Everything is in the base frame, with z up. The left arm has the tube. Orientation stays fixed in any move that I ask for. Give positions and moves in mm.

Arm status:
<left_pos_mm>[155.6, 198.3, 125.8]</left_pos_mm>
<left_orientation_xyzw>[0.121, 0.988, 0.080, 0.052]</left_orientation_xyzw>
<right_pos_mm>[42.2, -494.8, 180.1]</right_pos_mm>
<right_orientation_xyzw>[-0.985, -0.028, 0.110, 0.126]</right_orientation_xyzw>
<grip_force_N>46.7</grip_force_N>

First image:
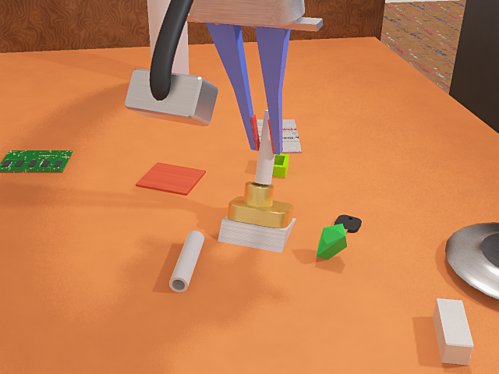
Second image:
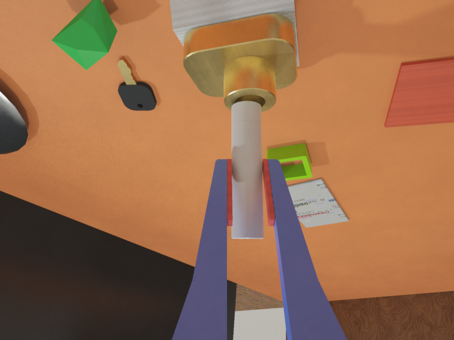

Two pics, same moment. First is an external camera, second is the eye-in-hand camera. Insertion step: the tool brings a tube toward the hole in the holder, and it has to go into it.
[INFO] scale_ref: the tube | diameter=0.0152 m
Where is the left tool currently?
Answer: [155.6, 198.3, 125.8]
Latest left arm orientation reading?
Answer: [0.121, 0.988, 0.080, 0.052]
